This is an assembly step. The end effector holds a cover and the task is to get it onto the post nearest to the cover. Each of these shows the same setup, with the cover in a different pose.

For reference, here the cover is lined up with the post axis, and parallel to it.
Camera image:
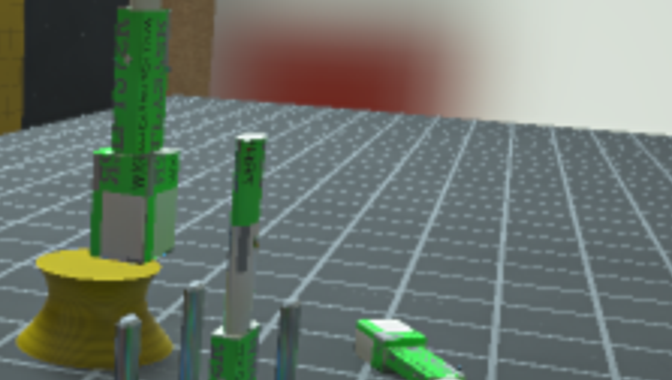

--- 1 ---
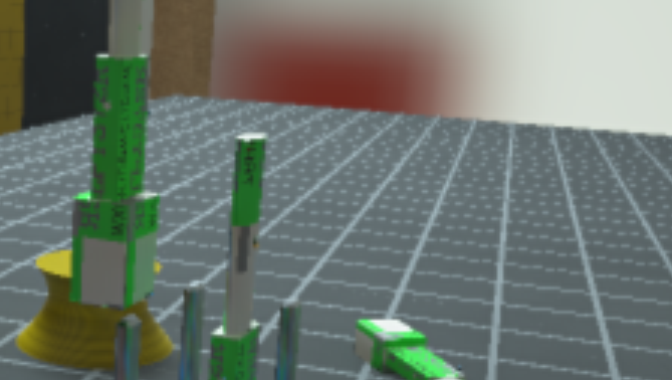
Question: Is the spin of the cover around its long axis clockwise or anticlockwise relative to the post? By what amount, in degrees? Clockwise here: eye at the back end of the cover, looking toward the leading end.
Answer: 1° anticlockwise
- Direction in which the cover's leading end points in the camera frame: [-0.05, 0.97, 0.25]
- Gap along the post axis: 4.7 mm

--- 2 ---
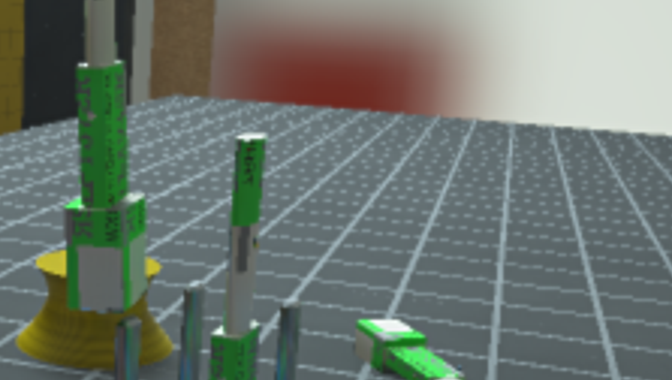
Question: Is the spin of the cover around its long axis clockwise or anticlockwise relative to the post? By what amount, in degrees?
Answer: 7° anticlockwise
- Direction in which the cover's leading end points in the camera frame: [0.02, 0.96, 0.29]
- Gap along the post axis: 3.1 mm

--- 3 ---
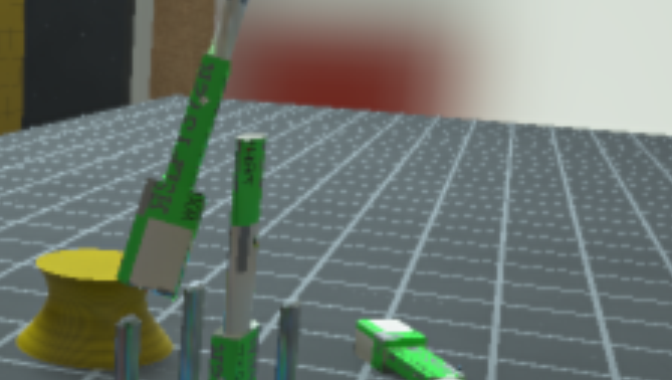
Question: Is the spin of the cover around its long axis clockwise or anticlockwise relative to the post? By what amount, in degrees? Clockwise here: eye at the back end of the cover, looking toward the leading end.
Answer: 20° anticlockwise
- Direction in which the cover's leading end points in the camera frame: [-0.30, 0.95, -0.04]
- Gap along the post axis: 6.6 mm

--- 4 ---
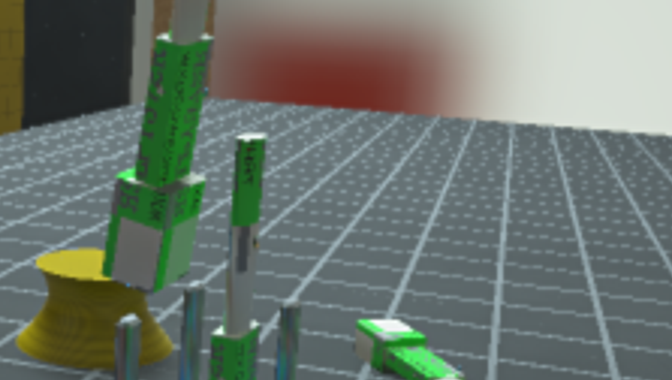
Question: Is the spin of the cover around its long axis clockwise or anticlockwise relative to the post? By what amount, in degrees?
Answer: 4° clockwise
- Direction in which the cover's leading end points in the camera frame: [-0.15, 0.90, 0.40]
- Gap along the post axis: 9.8 mm

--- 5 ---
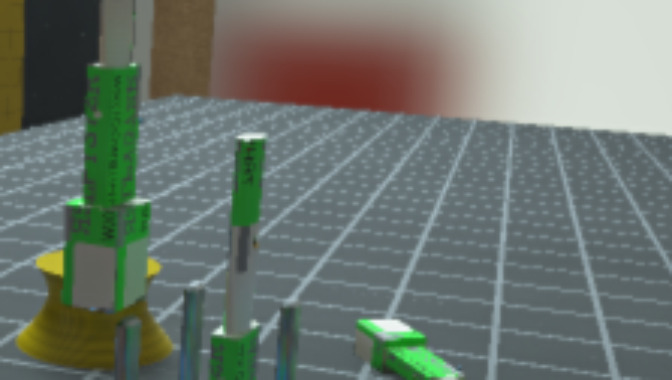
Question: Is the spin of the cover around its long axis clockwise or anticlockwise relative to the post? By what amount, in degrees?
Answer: 0°
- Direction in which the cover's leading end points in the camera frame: [-0.05, 0.97, 0.25]
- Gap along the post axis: 2.6 mm

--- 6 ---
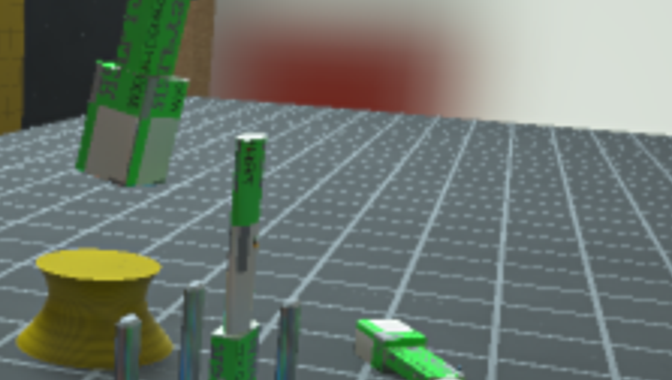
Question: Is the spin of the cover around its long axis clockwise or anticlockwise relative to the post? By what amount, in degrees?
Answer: 8° clockwise
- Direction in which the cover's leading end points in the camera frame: [-0.22, 0.94, 0.27]
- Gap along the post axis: 28.8 mm

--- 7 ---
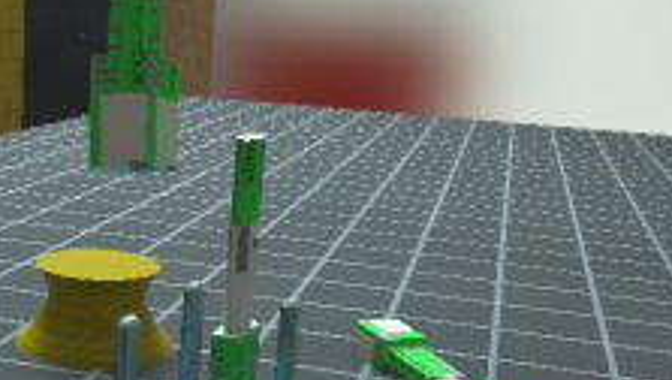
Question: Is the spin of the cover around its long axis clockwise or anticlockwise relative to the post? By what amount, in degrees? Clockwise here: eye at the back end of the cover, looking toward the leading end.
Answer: 1° anticlockwise
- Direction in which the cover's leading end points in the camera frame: [-0.02, 1.00, 0.03]
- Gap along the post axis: 31.1 mm
